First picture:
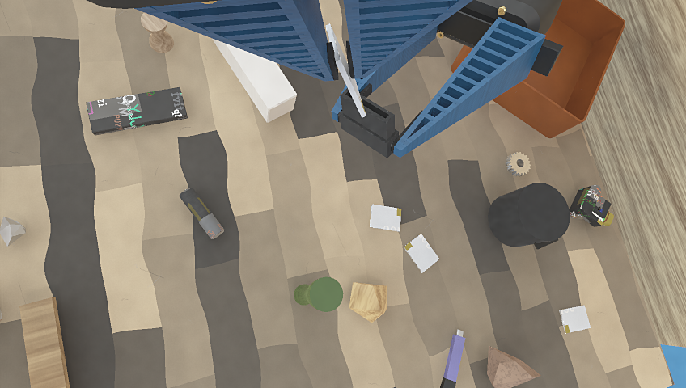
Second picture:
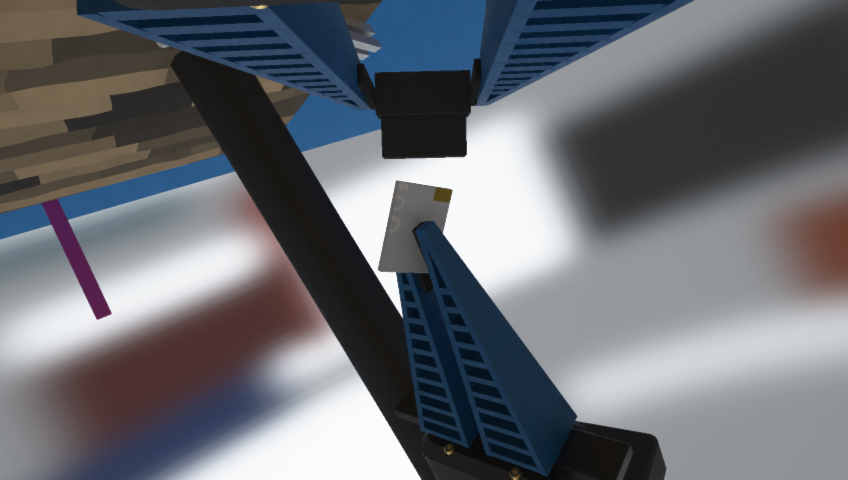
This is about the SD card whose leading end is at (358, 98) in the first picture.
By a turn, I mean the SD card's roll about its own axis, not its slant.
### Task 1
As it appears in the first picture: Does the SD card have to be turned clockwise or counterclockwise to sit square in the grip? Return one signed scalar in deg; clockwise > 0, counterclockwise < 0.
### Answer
+10
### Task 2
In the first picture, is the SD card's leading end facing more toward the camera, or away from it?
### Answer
away
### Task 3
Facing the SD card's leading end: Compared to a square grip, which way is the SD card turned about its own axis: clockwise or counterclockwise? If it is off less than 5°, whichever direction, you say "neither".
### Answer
clockwise
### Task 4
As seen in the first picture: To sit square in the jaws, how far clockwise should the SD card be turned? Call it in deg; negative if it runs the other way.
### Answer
+10
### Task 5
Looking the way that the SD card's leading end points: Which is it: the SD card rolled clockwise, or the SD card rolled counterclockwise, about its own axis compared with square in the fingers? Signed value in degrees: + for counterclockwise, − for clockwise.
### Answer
+10
